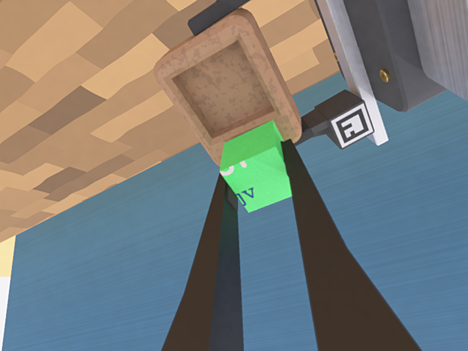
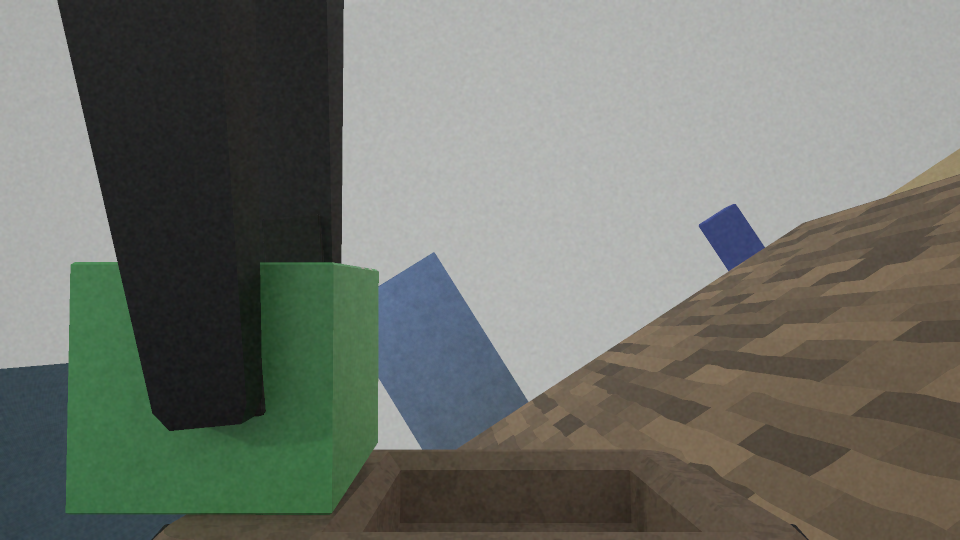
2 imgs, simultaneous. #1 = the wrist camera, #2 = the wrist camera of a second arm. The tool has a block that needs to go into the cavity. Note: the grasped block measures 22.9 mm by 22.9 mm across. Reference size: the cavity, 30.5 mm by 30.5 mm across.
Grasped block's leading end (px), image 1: (260, 152)
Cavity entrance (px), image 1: (222, 97)
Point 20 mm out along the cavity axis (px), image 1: (213, 120)
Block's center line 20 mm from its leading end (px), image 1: (260, 179)
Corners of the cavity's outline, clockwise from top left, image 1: (169, 80), (237, 41), (274, 113), (211, 141)
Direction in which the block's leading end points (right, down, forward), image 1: [0.06, -0.58, 0.81]
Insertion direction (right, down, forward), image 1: [0.14, -0.61, 0.78]
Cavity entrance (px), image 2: (523, 481)
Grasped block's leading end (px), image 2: (250, 473)
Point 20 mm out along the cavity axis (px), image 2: (521, 296)
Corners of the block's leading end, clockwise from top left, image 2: (65, 515), (194, 444), (377, 444), (331, 515)
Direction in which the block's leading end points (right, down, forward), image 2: [0.00, 1.00, -0.03]
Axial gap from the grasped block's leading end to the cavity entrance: 1.2 mm
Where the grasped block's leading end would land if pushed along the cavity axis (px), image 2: (249, 485)
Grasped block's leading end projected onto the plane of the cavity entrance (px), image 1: (260, 151)

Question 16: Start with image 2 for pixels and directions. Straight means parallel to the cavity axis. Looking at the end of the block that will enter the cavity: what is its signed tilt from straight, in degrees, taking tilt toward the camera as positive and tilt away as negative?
-5°

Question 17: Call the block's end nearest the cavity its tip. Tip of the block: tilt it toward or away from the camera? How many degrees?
Toward, 5°
